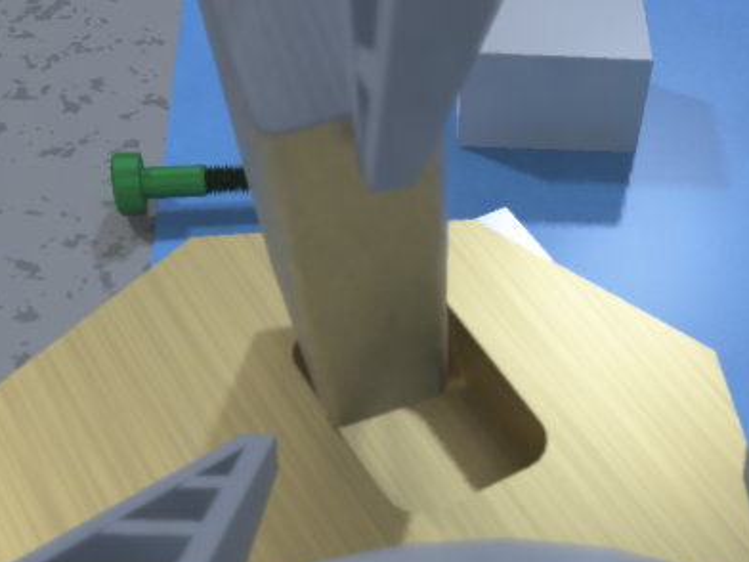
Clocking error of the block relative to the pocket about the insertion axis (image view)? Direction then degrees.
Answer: CW 10 deg
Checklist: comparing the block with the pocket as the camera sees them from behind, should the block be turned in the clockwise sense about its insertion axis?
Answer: No
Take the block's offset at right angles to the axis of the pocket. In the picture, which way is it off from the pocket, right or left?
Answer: left
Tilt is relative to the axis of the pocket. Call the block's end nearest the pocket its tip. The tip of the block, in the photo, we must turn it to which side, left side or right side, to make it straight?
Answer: left
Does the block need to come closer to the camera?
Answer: Yes.
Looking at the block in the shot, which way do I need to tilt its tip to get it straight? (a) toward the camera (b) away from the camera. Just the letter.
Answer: a
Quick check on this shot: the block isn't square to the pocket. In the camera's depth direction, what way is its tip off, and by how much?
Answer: Away from the camera, 17°
